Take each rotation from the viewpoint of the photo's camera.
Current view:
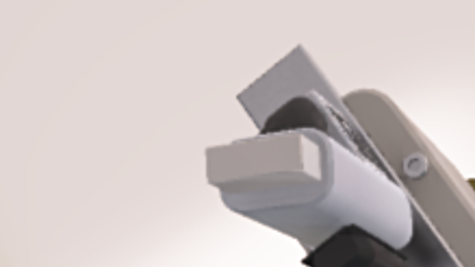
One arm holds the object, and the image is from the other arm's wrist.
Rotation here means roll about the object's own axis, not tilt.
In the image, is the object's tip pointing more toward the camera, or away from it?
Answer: toward
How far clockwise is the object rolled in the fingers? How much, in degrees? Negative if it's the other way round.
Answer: +32
